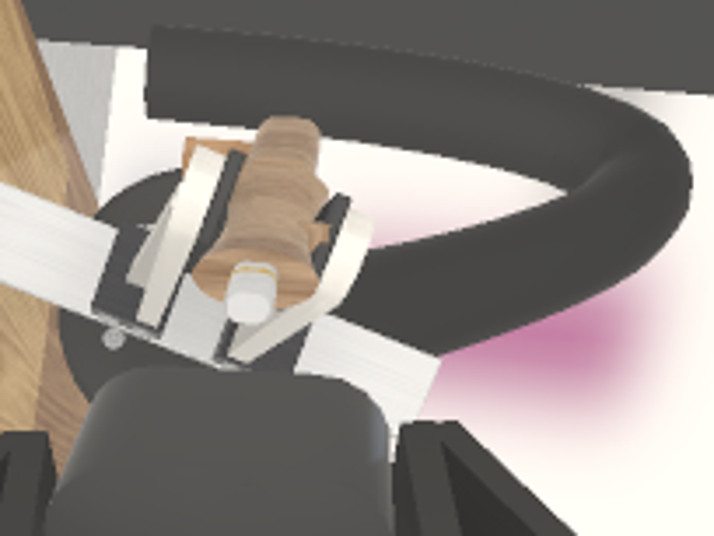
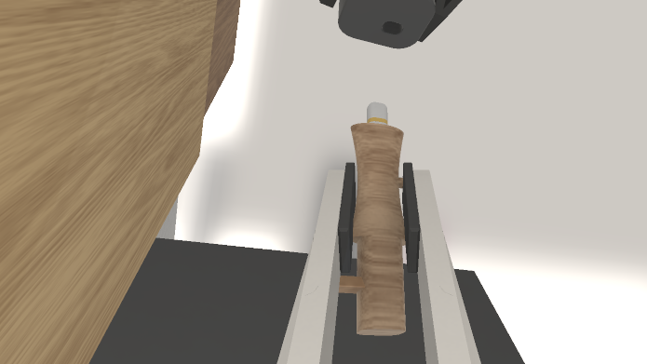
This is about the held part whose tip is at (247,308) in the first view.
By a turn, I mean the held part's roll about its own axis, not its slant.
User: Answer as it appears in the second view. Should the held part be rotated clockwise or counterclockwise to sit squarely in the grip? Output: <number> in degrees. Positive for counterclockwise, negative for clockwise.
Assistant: 18

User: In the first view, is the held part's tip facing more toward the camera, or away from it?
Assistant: Toward
